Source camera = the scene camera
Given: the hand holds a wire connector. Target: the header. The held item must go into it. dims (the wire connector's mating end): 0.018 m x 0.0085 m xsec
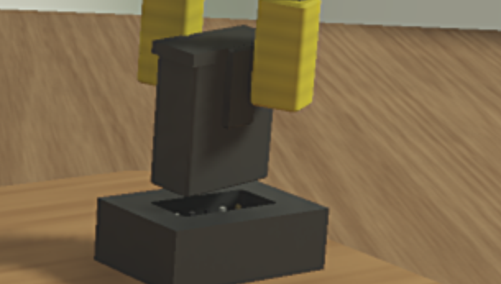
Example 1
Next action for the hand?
Tilt the wire connector's upper end 4° further from the camera, pivoting on its bottom. Turn it 7° clockwise, as seen from its upper end. Move the wire connector 0.9 mm to the right and 1.5 mm nearer to the camera. Then slide it straight in.

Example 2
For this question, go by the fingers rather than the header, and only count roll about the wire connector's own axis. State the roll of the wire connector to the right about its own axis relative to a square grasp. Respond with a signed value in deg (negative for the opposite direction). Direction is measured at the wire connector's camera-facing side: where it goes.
-21
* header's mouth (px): (214, 202)
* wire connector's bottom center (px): (209, 180)
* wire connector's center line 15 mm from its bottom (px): (216, 86)
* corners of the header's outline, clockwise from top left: (147, 202), (242, 189), (279, 203), (183, 217)
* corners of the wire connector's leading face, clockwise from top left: (147, 183), (231, 163), (269, 178), (186, 198)
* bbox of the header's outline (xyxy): [147, 189, 279, 217]
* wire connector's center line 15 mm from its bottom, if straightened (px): (215, 85)
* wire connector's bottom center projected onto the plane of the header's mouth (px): (208, 199)
